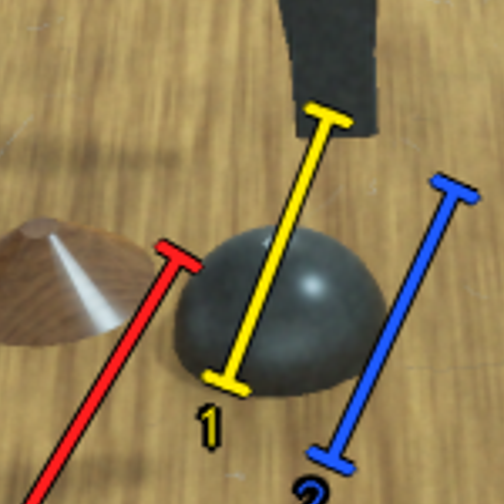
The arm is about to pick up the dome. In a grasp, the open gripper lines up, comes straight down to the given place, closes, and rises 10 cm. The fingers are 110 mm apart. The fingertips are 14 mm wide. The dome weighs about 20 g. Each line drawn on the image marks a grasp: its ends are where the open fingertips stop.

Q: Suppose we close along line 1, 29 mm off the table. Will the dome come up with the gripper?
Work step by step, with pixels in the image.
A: Open fingertips: (226, 383) and (328, 115)
Way in: clear.
Between the pads: nothing. They close 4 mm short of it.
Answer: No.
